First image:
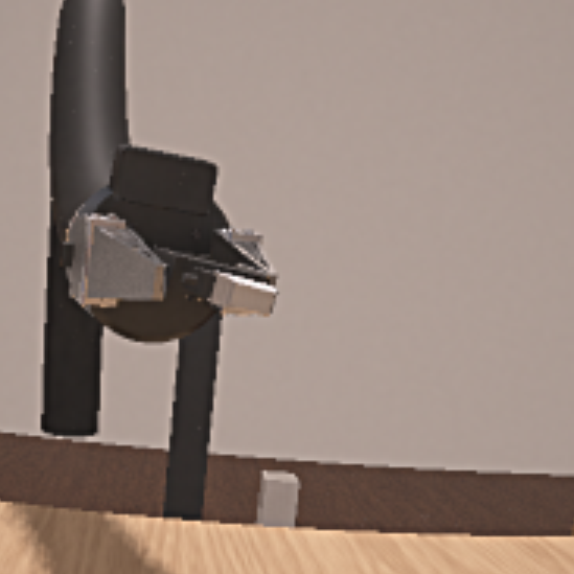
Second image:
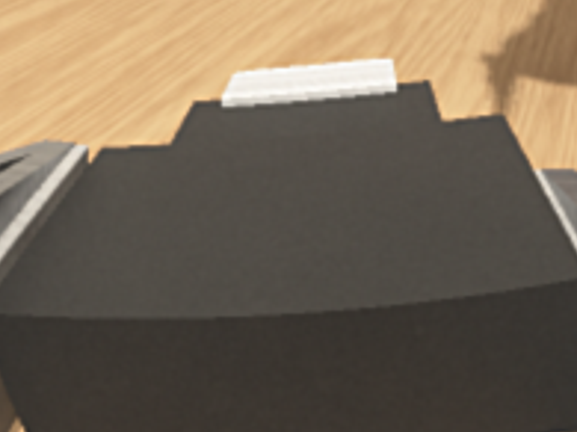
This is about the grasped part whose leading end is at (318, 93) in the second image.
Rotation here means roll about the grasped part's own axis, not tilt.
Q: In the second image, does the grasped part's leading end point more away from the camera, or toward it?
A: away
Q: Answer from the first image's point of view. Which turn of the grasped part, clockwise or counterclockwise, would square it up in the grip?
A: counterclockwise
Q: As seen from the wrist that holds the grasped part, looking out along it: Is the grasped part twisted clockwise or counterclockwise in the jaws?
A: counterclockwise
